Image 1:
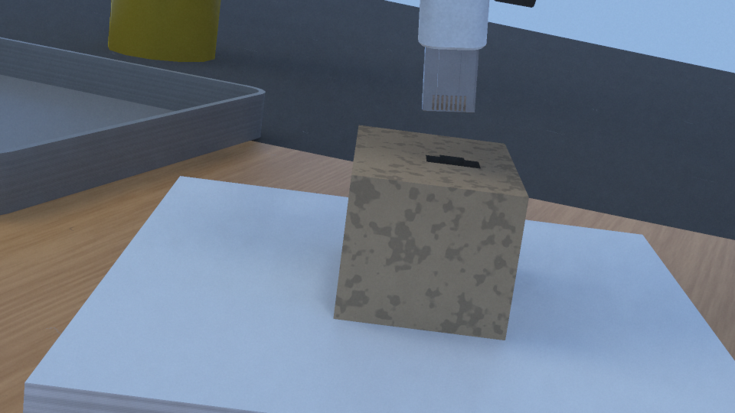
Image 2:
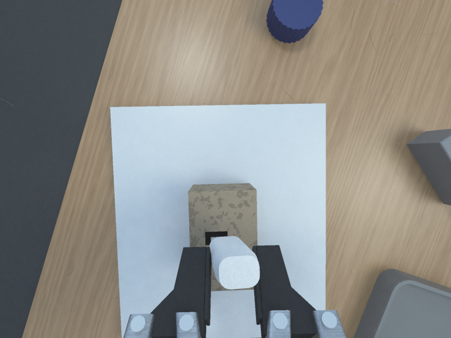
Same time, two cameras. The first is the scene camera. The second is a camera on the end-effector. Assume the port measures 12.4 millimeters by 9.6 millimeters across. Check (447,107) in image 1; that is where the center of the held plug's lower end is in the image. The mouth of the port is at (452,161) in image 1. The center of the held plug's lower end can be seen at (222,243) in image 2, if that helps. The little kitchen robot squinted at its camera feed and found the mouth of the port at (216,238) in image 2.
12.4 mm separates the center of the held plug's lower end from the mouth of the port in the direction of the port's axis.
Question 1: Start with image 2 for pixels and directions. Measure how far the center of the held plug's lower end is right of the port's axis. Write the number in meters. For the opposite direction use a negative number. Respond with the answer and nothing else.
0.0030
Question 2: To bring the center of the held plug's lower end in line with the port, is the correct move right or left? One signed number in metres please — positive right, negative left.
-0.0030
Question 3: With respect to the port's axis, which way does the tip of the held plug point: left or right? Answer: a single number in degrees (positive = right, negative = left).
-5
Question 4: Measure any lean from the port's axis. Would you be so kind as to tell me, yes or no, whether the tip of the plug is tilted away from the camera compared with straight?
Yes
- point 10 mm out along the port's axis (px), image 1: (459,119)
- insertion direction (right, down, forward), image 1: [-0.12, 0.96, 0.26]
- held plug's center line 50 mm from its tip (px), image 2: (239,272)
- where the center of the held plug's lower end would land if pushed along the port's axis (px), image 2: (221,235)
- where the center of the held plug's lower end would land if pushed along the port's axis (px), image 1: (440,161)
